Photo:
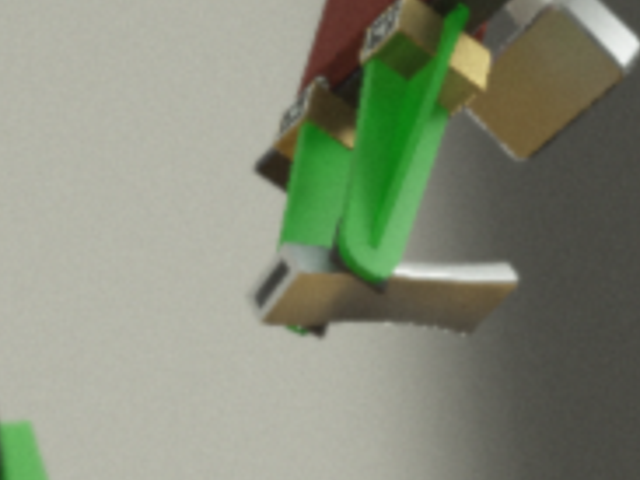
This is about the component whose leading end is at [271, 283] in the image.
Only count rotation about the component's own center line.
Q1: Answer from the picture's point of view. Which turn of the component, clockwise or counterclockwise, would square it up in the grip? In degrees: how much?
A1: clockwise, 13 degrees

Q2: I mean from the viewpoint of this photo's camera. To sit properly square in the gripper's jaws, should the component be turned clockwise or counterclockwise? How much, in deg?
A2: clockwise, 13 degrees
